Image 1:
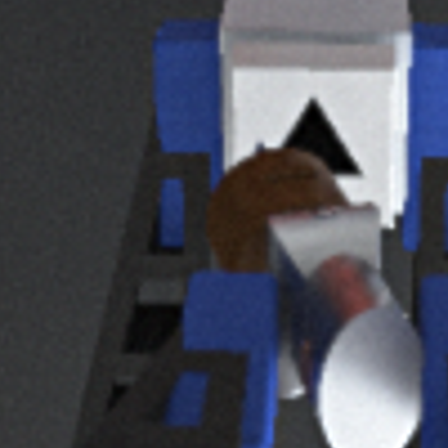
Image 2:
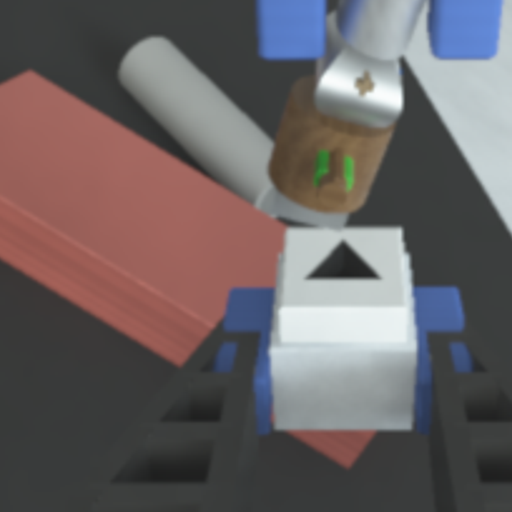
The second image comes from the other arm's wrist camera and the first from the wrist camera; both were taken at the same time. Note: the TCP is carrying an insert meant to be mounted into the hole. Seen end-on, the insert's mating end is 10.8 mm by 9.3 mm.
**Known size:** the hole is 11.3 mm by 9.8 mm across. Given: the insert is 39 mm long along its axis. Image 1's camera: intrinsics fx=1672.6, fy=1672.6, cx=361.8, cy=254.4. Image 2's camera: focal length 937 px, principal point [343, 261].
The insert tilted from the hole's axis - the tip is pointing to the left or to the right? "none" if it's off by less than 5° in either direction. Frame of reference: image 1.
left

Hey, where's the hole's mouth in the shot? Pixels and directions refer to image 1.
[313, 149]

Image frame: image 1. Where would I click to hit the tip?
[260, 190]

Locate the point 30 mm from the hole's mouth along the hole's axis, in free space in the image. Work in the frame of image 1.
[305, 289]

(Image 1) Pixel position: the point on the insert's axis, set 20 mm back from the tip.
[312, 282]

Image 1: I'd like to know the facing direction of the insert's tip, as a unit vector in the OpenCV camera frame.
[-0.31, -0.48, 0.82]

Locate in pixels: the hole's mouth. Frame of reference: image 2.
[343, 265]

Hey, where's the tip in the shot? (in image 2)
[305, 211]

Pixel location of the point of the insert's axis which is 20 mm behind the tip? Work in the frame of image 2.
[348, 92]

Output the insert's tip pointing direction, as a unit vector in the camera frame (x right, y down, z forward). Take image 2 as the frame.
[-0.31, 0.76, 0.58]

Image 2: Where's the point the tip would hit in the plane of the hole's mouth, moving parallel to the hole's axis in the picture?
[307, 265]

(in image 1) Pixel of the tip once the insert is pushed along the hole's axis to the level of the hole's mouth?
[264, 148]
